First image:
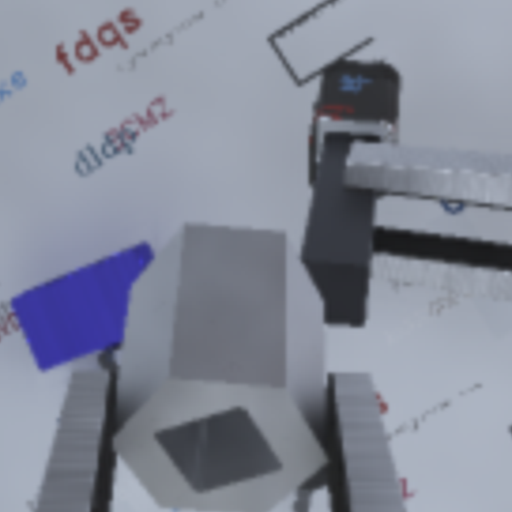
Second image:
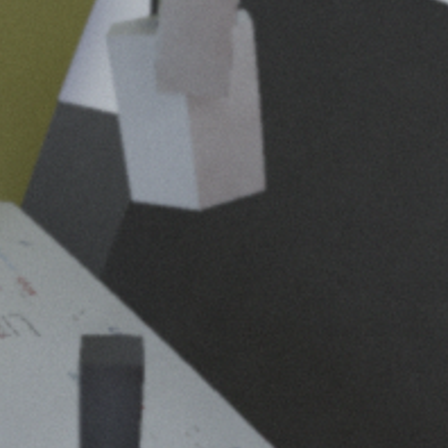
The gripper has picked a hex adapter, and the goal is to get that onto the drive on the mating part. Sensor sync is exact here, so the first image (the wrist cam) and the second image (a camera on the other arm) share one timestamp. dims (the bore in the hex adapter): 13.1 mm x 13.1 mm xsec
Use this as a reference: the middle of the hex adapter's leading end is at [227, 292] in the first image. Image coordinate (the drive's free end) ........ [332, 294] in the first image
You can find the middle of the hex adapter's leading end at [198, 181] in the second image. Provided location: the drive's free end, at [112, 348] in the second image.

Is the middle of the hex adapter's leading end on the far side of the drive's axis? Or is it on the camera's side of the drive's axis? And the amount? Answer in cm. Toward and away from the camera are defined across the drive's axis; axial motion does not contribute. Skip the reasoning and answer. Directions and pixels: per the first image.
1.4 cm to the camera's side

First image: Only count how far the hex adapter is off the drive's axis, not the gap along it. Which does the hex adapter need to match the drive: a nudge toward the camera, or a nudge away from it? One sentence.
It needs a nudge away from the camera.

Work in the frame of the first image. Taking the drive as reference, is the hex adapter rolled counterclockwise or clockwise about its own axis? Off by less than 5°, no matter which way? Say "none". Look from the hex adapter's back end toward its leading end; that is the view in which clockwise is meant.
counterclockwise

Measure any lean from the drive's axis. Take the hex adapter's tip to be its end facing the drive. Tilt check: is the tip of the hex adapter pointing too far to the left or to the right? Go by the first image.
left

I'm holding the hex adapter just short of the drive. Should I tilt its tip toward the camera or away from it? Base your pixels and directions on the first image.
Away from the camera.

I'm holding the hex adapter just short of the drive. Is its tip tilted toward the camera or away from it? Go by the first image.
Toward the camera.
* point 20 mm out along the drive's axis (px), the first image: [323, 353]
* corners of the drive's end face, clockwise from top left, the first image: [298, 259], [370, 265], [365, 327], [295, 321]
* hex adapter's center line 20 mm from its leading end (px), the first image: [222, 385]
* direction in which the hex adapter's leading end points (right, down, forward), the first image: [0.03, -0.70, 0.71]
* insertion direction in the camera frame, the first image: [0.14, -0.55, 0.82]
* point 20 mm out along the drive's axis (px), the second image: [114, 253]
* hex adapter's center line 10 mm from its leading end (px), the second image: [192, 133]
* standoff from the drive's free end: 3.1 cm
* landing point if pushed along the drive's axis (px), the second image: [187, 319]
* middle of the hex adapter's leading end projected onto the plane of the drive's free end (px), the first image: [253, 206]

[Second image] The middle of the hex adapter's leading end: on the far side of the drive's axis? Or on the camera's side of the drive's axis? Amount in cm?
1.5 cm to the far side

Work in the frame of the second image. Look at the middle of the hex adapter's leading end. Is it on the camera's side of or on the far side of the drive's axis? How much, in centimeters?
1.5 cm to the far side
